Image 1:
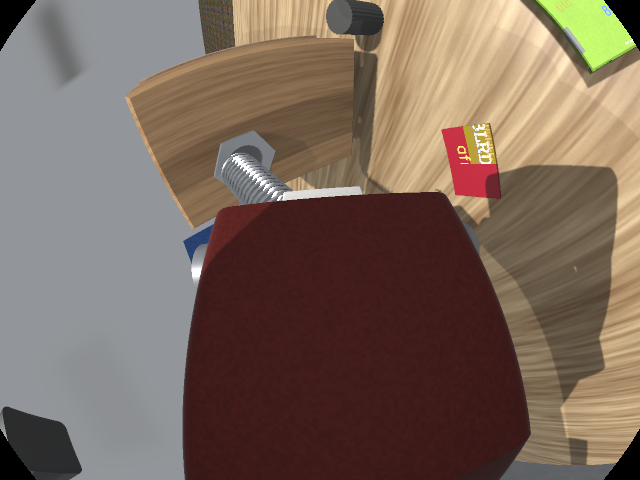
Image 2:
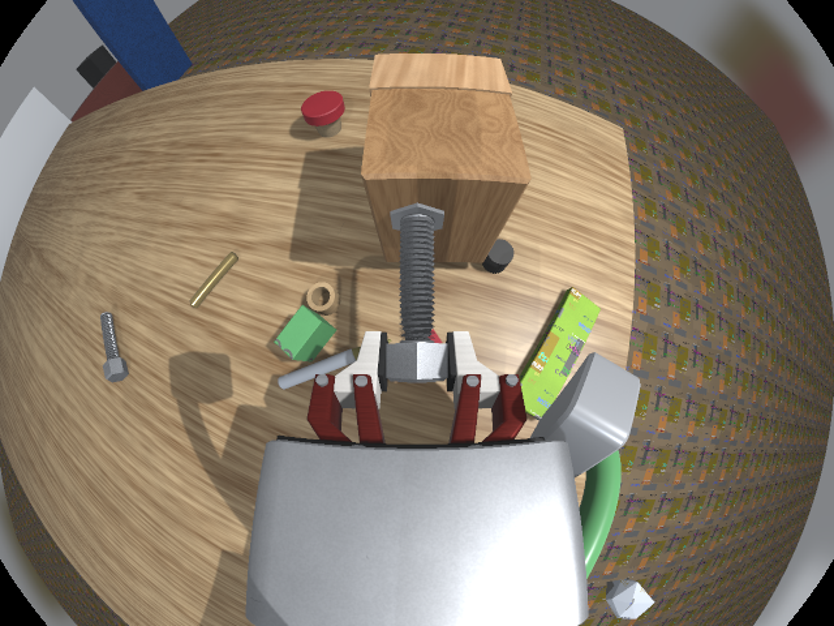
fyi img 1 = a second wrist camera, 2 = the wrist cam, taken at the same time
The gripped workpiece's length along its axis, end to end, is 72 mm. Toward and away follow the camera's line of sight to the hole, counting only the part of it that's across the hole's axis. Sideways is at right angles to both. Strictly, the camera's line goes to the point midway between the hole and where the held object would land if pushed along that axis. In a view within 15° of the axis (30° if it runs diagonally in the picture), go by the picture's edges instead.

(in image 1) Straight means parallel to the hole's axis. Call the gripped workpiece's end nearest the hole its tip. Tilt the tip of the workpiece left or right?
Right
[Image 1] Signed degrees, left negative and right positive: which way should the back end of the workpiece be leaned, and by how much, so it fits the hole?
-4°
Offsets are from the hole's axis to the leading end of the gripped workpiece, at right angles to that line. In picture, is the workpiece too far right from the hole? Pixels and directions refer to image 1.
No
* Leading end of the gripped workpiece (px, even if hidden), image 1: (238, 169)
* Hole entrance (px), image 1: (245, 163)
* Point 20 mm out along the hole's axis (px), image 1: (264, 184)
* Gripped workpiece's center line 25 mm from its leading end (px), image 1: (265, 197)
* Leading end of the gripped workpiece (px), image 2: (416, 220)
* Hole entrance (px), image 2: (417, 221)
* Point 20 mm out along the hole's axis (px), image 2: (417, 260)
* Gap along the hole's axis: 2 mm
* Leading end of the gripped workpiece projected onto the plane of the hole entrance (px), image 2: (416, 217)
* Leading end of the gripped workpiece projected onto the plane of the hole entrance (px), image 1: (236, 167)
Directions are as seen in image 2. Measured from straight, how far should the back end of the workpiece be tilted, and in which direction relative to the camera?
4°, toward the camera
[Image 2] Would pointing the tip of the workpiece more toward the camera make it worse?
Yes
